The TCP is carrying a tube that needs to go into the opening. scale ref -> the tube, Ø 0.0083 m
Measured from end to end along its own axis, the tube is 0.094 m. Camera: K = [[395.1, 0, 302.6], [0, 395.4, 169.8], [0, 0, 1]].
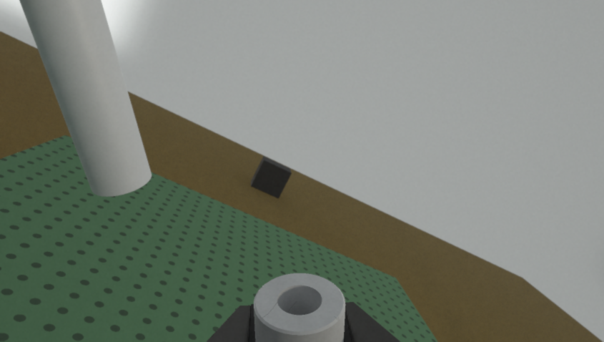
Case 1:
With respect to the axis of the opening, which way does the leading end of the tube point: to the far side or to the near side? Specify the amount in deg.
Far side, 6.7°

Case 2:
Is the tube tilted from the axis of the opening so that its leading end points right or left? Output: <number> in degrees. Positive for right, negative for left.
+5.8

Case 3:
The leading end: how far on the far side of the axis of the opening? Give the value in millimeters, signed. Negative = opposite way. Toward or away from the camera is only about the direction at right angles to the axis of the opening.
-3.6
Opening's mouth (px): (299, 299)
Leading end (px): (122, 181)
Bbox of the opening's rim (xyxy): [277, 285, 321, 315]
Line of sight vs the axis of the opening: 51.0°
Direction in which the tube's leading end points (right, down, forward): [0.07, 0.87, 0.48]
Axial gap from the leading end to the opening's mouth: 28.9 mm
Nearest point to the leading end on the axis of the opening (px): (299, 160)
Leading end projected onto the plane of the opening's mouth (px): (148, 335)
